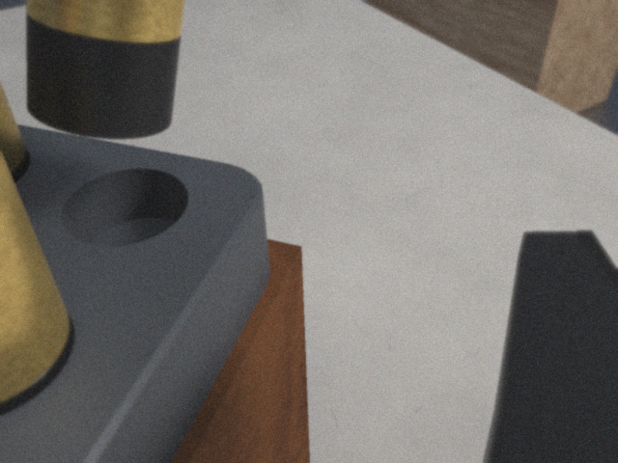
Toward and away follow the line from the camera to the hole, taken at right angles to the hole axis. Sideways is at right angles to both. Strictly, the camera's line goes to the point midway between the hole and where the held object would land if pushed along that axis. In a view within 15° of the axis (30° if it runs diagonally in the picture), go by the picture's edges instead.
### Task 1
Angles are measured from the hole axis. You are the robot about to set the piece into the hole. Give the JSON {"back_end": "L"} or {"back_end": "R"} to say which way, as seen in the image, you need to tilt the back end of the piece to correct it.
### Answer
{"back_end": "L"}

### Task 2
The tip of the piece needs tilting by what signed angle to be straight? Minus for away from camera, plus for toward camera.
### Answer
-7.2°
